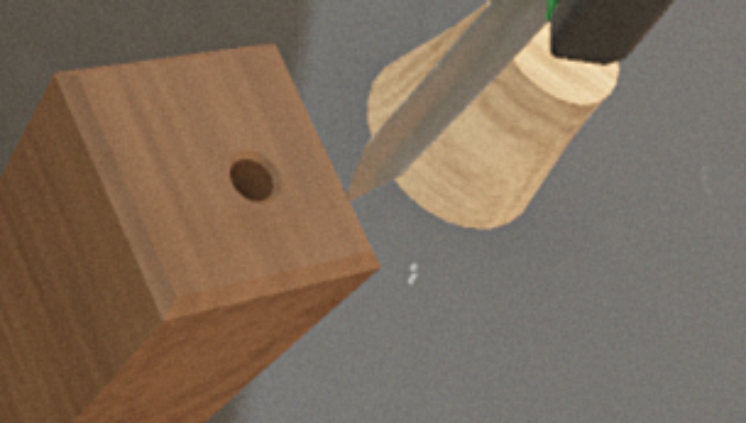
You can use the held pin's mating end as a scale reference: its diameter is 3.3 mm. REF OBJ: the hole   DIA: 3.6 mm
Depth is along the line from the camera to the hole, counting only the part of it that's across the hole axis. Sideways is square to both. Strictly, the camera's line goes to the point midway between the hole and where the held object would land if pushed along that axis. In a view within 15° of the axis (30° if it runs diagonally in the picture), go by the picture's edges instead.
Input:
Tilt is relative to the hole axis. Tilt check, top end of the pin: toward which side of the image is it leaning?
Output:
Left
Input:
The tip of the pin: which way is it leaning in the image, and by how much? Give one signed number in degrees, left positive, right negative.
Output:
-2°
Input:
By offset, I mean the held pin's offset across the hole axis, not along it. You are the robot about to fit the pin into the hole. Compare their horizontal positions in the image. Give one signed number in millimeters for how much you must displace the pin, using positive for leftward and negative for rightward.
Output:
+6.1 mm
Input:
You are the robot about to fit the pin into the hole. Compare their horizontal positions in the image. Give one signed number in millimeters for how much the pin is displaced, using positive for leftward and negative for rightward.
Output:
-6.1 mm
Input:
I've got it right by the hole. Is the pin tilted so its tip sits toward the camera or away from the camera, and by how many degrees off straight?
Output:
Tip away from the camera, 3°
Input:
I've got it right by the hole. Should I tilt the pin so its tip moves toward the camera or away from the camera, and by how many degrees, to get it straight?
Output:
Tip toward the camera, 3°
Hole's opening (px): [254, 176]
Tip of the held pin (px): [348, 198]
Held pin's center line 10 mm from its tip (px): [427, 112]
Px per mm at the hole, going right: 13.7
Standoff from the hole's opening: 2.2 mm
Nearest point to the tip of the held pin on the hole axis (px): [269, 158]
